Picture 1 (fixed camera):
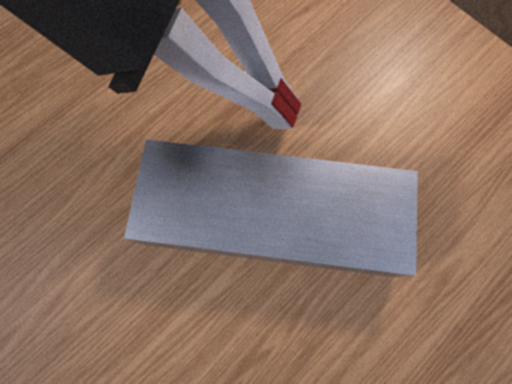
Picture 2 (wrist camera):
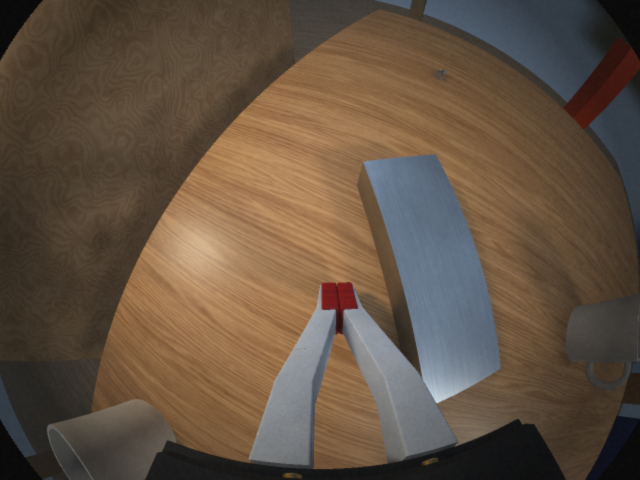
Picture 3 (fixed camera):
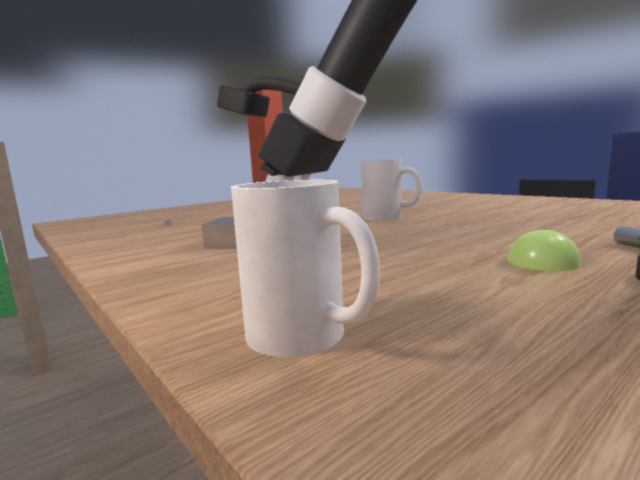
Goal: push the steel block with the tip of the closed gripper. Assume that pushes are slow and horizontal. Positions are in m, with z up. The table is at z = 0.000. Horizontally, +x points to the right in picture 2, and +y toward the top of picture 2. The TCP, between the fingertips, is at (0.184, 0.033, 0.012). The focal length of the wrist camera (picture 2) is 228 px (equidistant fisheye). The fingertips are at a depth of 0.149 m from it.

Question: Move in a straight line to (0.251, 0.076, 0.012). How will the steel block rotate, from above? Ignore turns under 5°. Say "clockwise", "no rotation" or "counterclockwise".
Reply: clockwise

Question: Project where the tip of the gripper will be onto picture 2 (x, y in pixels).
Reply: (421, 235)

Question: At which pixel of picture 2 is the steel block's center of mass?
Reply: (432, 272)

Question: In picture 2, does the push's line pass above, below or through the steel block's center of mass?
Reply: Above it

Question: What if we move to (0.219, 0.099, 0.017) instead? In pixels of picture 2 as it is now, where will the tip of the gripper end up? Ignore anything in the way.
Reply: (381, 203)

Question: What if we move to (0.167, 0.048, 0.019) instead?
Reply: (309, 271)

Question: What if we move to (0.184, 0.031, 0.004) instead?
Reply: (335, 298)
